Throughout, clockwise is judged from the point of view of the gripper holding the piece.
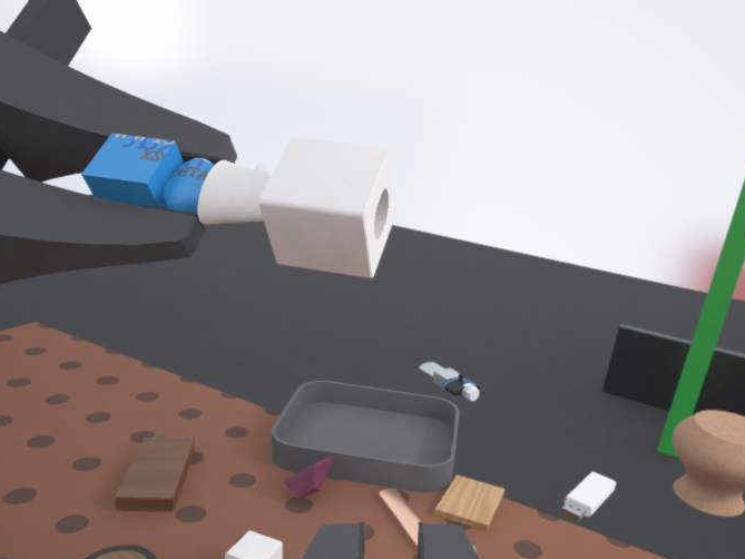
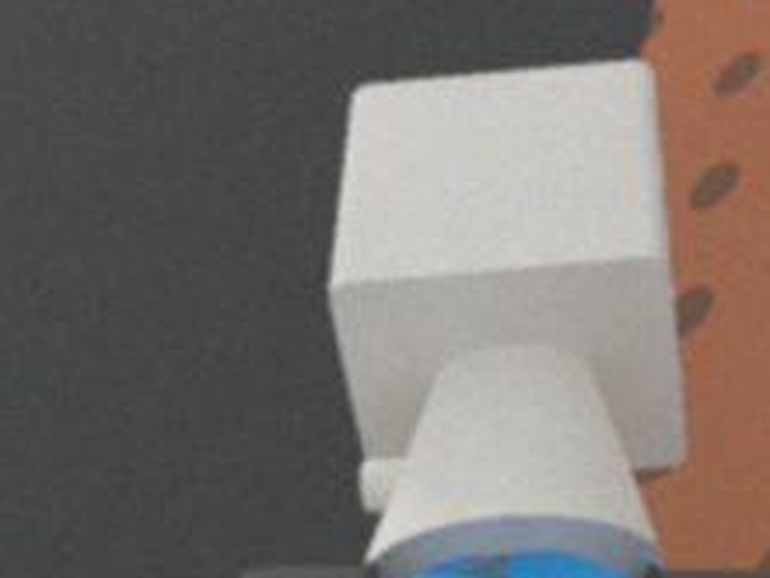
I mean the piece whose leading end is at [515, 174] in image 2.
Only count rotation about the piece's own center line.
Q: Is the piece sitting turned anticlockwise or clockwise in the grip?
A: anticlockwise

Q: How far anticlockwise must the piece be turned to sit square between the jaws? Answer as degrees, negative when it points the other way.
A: -7.1
